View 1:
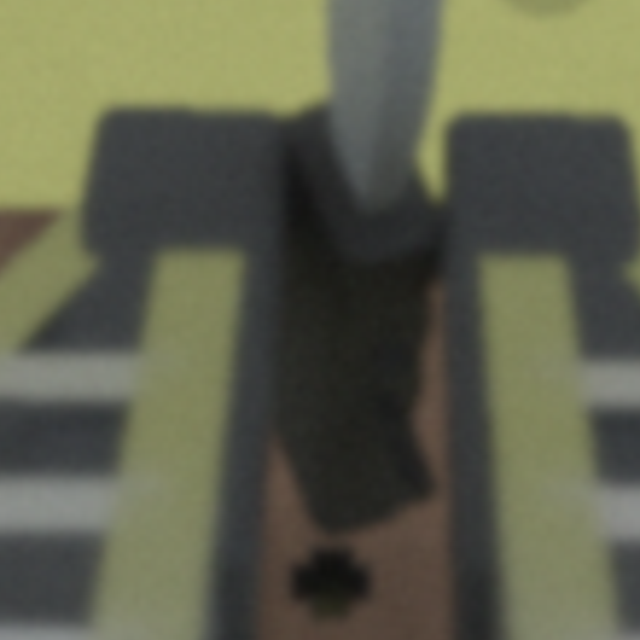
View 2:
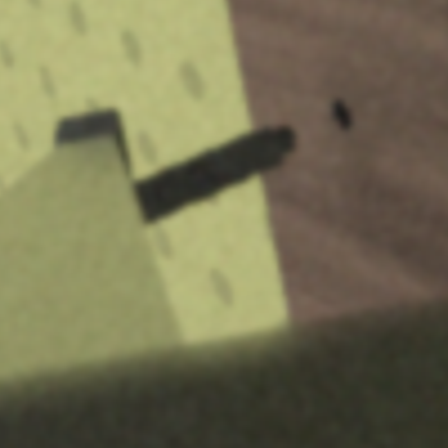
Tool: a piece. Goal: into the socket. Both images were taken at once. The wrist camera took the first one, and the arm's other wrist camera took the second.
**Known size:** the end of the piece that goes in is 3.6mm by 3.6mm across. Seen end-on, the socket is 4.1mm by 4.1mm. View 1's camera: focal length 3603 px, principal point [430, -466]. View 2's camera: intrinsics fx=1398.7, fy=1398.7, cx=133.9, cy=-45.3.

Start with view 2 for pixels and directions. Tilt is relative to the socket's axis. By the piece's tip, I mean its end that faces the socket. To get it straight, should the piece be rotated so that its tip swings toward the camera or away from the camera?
Toward the camera

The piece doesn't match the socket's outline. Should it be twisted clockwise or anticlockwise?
clockwise

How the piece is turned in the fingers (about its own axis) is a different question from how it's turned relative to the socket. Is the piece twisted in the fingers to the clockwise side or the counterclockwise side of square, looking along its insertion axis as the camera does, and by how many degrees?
the counterclockwise side, 22 degrees

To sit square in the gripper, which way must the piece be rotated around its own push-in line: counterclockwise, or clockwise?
It must be rotated clockwise, by 22 degrees.

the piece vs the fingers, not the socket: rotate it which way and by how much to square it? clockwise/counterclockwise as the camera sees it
clockwise, 22°
